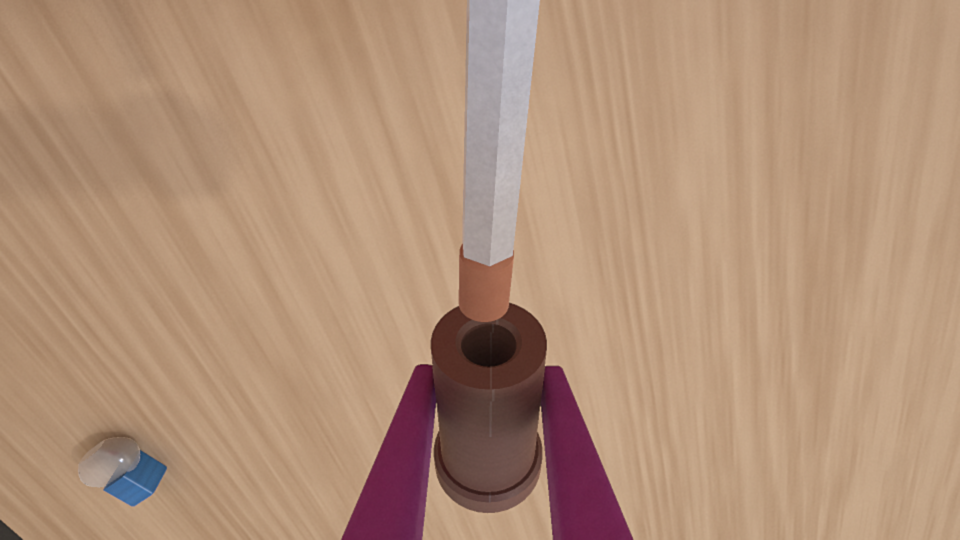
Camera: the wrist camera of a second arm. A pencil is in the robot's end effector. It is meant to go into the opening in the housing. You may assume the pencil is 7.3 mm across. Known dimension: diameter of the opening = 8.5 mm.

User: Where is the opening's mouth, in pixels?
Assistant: [488, 340]
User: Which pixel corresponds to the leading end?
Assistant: [483, 307]
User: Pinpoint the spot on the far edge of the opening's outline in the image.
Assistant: [488, 320]
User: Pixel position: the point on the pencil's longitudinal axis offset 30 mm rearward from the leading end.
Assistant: [494, 124]
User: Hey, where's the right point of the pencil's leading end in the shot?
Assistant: [501, 307]
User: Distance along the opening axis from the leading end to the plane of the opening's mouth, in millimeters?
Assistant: 5.5 mm
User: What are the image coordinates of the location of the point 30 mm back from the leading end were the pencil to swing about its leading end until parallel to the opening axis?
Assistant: [482, 119]
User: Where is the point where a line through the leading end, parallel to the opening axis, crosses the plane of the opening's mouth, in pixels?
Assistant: [483, 332]
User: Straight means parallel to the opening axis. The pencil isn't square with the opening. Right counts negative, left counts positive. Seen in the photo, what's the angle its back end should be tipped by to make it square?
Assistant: 2.5°
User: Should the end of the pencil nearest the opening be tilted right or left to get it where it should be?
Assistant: right
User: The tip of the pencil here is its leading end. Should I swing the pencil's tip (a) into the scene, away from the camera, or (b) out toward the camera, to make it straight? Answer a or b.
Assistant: b
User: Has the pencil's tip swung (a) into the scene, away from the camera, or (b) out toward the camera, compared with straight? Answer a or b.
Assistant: a
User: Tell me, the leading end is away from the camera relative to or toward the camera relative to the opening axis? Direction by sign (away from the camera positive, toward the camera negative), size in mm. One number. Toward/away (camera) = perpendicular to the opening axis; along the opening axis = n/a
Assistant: 1.7
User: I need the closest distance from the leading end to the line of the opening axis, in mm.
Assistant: 1.9 mm
